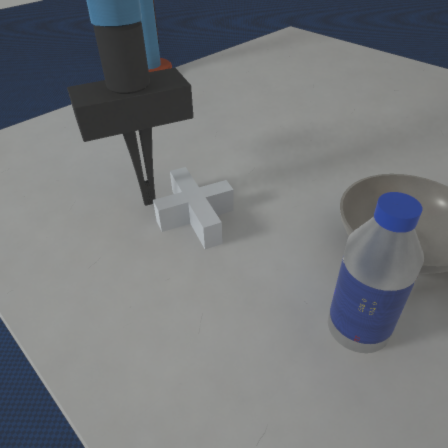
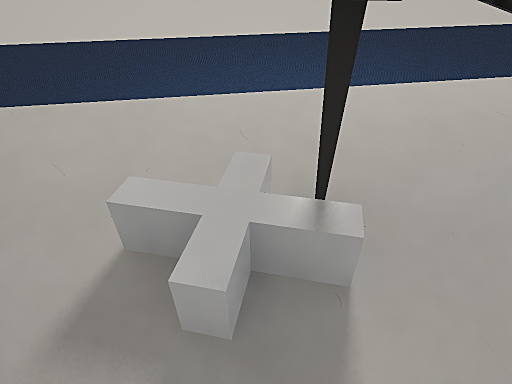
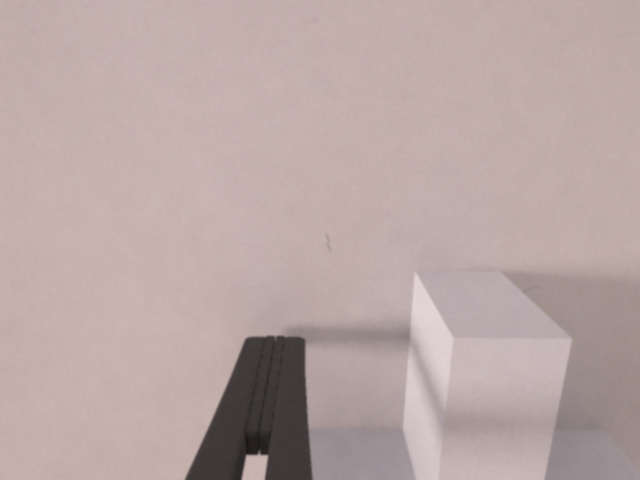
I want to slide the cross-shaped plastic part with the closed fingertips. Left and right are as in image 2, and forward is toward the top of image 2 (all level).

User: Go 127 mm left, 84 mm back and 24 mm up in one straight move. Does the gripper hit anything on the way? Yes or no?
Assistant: Yes
